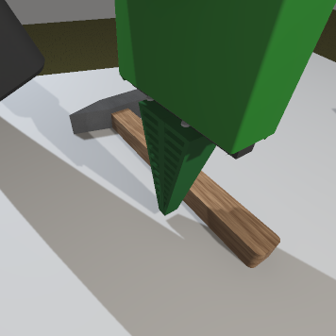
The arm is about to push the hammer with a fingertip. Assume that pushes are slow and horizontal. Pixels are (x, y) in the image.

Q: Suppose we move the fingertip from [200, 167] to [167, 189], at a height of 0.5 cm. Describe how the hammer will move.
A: It slides, and turns clockwise by about 15° (seen from above).
